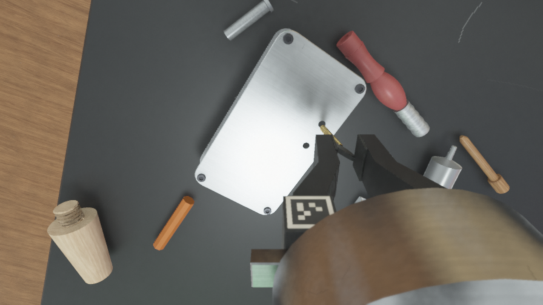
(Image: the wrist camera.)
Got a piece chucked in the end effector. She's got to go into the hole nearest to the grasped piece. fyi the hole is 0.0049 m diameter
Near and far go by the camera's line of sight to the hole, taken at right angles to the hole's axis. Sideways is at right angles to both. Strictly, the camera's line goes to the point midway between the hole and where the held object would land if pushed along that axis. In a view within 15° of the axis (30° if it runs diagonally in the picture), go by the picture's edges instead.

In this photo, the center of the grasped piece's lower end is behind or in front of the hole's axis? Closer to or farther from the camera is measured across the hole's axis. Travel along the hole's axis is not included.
Behind
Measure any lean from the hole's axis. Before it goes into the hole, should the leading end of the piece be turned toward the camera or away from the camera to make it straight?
away
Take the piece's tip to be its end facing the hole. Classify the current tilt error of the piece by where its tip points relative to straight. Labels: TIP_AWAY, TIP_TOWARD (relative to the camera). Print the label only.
TIP_TOWARD
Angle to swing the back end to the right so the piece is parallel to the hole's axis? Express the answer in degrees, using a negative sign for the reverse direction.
-4.6
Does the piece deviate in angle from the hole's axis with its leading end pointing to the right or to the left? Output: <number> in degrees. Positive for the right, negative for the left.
-4.6
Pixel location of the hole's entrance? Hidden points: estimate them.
(321, 124)
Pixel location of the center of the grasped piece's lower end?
(322, 128)
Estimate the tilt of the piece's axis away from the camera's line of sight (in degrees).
27.6
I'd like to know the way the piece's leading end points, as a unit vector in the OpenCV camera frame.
[-0.15, -0.42, 0.89]
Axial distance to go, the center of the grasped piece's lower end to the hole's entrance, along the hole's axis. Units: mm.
2 mm
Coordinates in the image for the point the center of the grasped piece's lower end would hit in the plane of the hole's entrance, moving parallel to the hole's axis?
(322, 126)
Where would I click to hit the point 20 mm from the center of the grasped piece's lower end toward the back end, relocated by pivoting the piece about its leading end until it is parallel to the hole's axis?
(330, 140)
